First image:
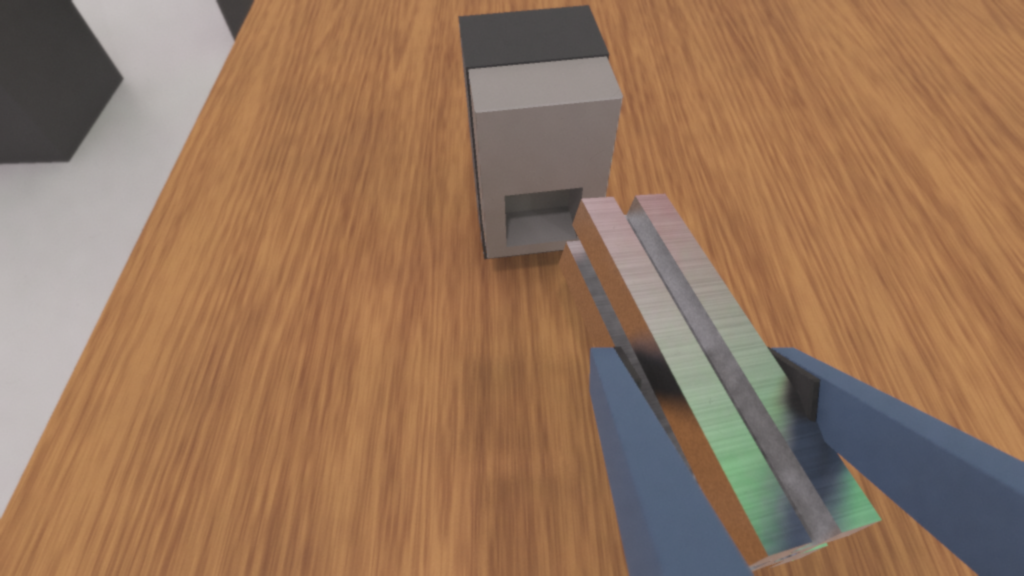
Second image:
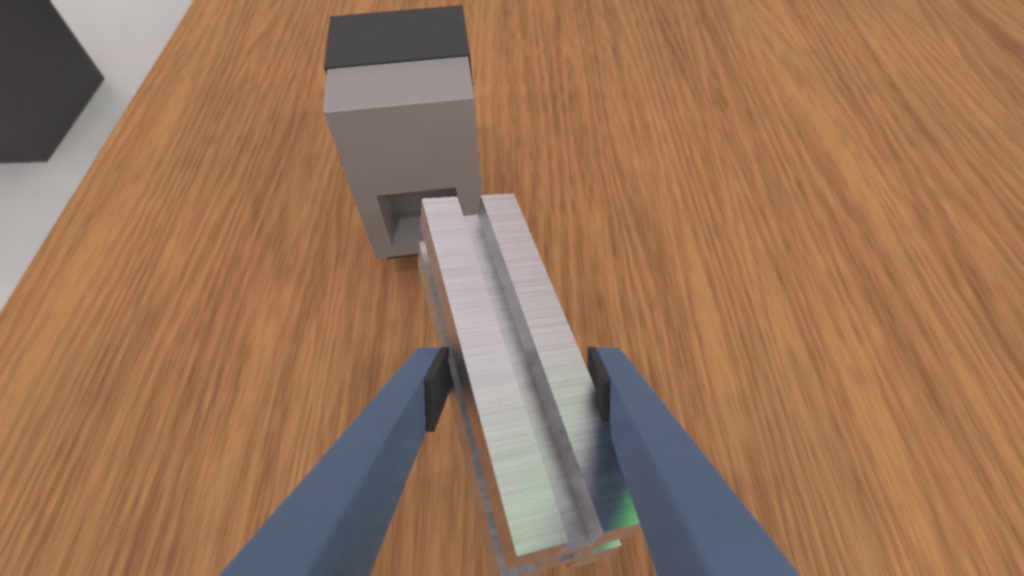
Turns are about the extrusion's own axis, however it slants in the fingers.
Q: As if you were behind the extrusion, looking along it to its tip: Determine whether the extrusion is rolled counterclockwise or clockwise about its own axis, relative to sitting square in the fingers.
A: Clockwise
